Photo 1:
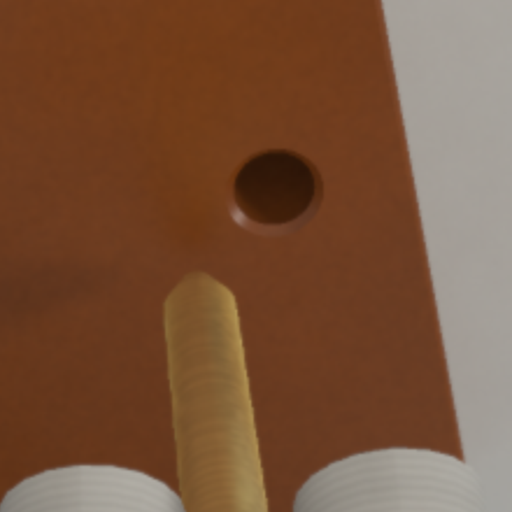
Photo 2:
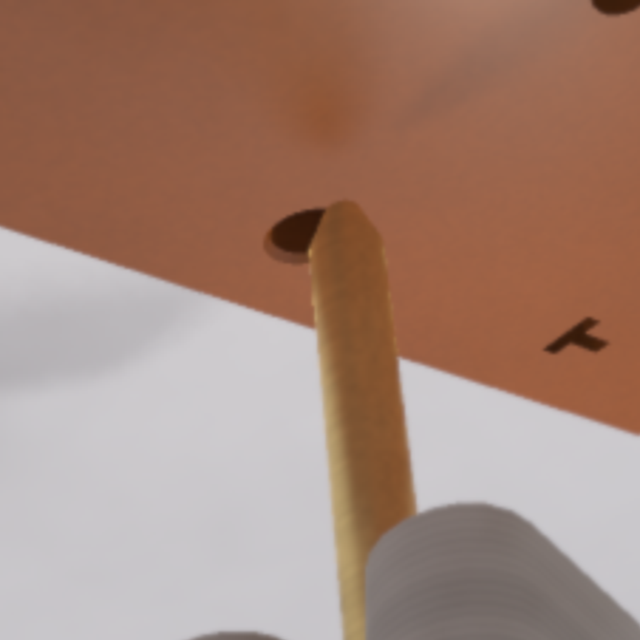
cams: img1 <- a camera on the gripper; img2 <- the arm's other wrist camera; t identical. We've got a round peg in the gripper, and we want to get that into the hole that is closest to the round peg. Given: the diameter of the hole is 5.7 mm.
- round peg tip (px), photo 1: (196, 285)
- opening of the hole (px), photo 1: (274, 193)
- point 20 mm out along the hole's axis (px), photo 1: (290, 364)
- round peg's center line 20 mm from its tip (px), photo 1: (219, 468)
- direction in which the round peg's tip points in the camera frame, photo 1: [-0.05, -0.70, 0.71]
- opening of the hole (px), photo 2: (310, 236)
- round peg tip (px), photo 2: (342, 210)
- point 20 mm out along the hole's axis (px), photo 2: (349, 489)
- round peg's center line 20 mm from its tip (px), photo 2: (371, 482)
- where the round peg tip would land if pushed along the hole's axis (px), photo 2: (335, 172)
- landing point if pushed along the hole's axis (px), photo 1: (196, 259)
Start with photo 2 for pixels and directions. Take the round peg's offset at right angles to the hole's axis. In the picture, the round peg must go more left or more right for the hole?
More left
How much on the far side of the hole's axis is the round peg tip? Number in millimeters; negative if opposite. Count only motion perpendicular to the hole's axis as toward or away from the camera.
-7.2
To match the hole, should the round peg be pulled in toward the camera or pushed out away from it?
Pushed out
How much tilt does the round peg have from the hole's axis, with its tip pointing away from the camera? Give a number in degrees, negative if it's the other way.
-1
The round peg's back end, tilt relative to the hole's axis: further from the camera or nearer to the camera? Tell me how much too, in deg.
further, 1 degree
